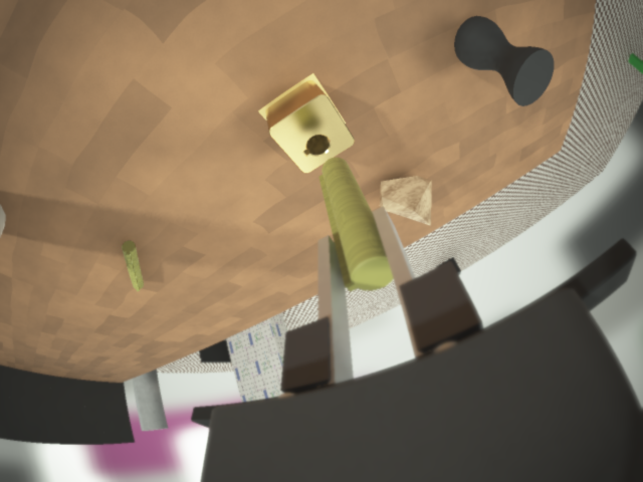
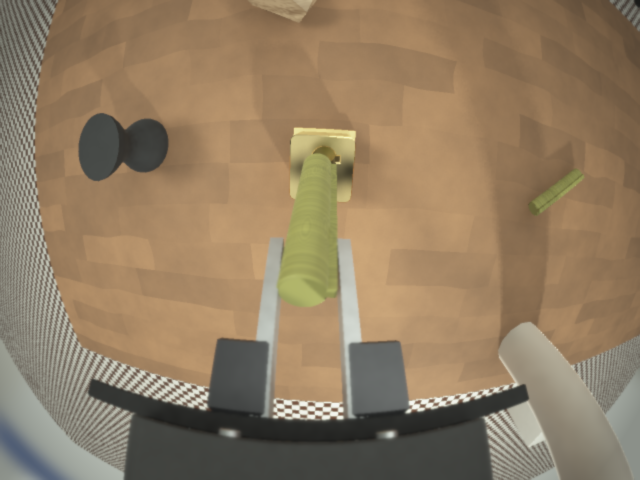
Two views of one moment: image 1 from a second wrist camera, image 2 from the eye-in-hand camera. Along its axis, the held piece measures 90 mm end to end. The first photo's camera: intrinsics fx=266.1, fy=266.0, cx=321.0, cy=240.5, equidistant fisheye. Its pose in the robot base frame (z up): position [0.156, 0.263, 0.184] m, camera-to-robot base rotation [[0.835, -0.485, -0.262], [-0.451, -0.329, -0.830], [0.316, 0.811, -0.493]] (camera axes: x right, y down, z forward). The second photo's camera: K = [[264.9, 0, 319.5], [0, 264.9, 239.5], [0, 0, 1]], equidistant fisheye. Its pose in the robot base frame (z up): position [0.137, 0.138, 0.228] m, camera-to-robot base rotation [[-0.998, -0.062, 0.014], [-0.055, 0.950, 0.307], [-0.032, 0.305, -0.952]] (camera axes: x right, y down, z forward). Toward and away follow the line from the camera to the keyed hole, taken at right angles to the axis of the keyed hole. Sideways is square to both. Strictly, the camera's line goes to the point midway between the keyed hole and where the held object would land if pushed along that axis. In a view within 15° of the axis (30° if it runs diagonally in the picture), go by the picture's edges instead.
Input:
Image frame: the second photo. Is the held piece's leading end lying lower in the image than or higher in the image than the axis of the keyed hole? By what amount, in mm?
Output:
Higher, 0.9 mm
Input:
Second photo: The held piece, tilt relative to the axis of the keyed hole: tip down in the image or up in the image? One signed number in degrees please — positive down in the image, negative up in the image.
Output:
-14
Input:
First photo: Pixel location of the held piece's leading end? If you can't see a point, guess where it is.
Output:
[335, 169]
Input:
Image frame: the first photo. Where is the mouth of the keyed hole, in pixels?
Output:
[318, 145]
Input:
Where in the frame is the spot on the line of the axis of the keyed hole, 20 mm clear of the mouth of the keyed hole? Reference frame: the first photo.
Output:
[325, 160]
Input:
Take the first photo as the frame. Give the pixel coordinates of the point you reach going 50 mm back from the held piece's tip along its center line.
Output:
[351, 212]
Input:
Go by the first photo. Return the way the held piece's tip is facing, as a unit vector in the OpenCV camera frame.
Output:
[-0.11, -0.62, 0.78]
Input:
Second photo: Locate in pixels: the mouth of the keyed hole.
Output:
[323, 158]
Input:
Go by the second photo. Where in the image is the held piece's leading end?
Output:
[317, 165]
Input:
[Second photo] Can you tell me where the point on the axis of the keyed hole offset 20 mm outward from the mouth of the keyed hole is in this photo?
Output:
[323, 163]
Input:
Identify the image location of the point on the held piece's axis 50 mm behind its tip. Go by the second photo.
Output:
[311, 216]
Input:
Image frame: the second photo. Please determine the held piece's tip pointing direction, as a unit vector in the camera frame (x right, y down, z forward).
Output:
[0.05, -0.66, 0.75]
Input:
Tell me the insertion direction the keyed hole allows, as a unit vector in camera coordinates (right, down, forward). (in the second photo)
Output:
[0.04, -0.45, 0.89]
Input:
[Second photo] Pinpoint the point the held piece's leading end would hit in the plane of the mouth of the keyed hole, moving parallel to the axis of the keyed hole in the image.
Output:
[319, 157]
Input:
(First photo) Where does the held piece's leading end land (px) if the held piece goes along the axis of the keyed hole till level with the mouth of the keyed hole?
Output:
[322, 144]
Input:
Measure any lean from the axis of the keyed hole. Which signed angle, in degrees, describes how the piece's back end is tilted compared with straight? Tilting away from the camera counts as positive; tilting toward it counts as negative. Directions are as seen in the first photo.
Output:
-14°
